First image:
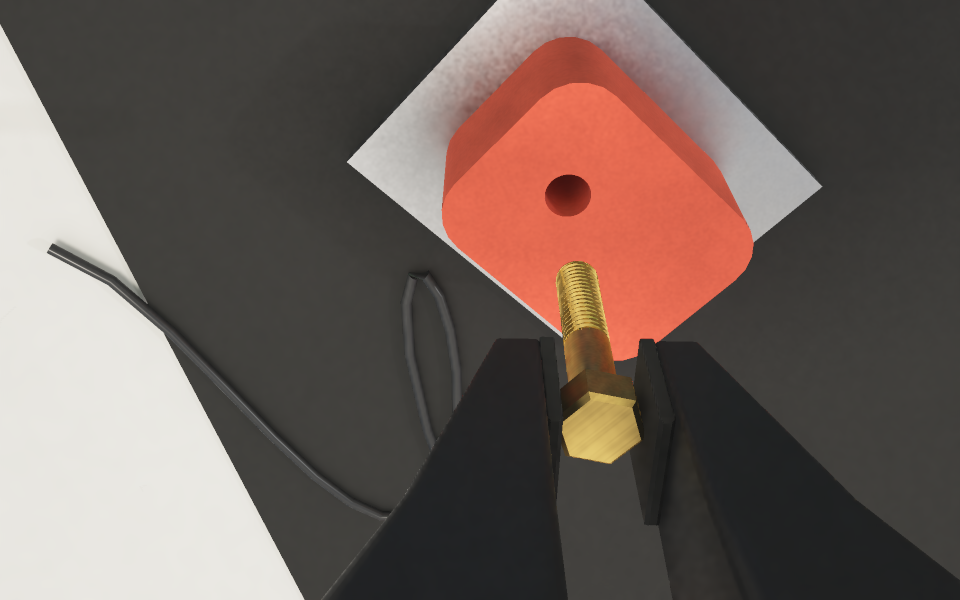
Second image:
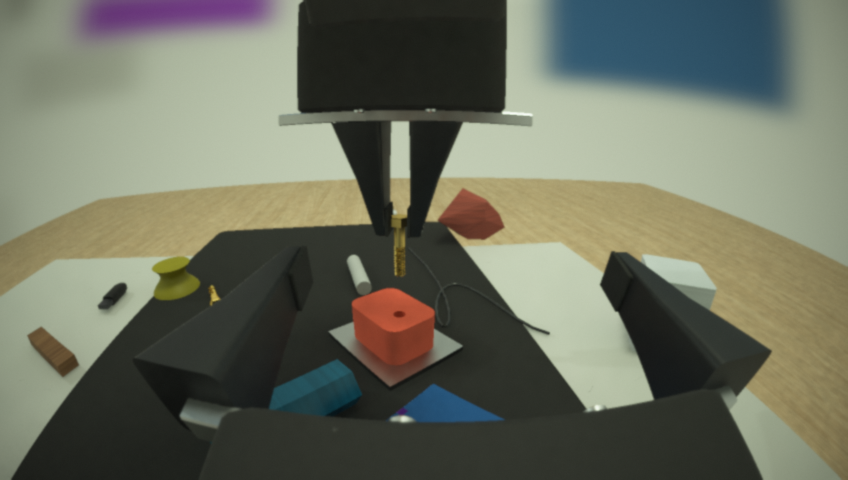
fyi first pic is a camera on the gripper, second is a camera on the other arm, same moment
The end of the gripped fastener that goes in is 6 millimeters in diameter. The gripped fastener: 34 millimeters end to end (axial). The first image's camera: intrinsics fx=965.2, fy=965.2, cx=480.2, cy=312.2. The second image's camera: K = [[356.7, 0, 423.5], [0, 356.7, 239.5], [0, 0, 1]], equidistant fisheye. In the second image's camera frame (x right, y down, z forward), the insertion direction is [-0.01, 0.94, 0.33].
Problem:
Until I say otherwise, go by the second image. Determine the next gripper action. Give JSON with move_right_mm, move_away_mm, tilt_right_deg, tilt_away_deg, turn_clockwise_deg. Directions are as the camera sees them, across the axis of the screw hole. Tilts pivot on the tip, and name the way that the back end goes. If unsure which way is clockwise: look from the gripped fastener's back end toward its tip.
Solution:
{"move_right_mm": -0.7, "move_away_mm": -0.3, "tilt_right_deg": 0, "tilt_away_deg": 0, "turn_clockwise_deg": 0}
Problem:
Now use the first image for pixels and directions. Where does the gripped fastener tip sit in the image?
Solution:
[576, 278]
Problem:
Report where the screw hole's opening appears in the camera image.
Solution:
[567, 195]
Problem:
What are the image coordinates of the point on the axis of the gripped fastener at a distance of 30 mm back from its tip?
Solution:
[597, 410]
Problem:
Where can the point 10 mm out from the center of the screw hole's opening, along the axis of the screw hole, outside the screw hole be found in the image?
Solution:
[572, 223]
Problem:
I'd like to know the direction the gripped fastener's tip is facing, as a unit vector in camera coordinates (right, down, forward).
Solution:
[0.01, -0.53, 0.85]
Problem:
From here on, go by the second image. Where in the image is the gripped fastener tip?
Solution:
[399, 274]
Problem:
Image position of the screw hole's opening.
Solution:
[399, 314]
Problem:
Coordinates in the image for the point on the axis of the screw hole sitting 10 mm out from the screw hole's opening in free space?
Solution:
[399, 299]
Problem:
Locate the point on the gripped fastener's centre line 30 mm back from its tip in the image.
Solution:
[399, 223]
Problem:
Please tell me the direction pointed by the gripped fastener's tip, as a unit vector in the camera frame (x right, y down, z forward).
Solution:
[-0.02, 0.94, 0.33]
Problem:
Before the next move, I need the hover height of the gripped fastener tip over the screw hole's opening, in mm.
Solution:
26 mm
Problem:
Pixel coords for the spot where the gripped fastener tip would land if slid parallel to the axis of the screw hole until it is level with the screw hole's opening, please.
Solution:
[400, 313]
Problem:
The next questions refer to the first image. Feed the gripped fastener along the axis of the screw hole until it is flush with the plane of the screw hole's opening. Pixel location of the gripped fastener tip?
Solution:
[563, 198]
